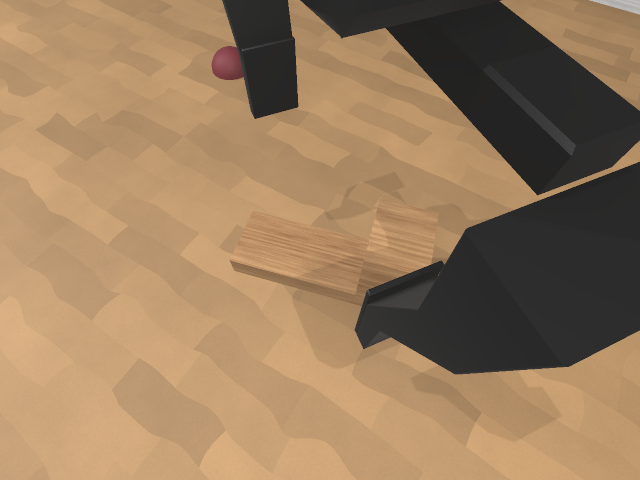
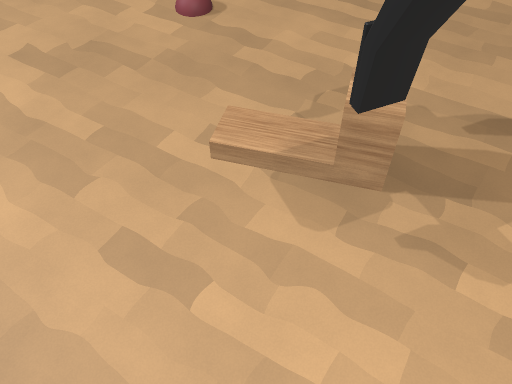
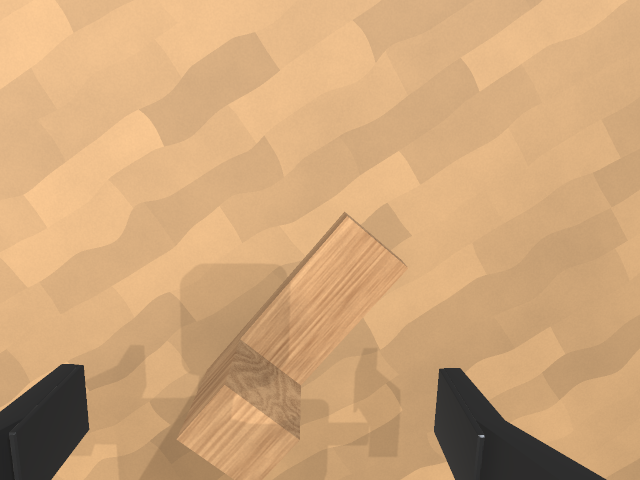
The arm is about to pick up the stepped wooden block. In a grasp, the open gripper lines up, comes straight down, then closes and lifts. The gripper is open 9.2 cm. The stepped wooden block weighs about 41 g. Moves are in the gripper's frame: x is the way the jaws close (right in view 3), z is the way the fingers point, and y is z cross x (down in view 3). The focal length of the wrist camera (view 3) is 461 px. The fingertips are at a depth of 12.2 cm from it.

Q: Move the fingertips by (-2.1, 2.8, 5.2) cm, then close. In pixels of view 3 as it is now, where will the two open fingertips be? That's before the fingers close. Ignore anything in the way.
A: (99, 389) and (339, 391)

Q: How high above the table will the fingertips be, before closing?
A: 2.6 cm

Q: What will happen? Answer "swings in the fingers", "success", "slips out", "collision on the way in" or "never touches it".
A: success

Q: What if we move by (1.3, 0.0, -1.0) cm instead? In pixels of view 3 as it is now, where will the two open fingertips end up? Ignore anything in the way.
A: (121, 419) and (496, 421)

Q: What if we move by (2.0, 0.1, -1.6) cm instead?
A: (141, 439) and (536, 441)
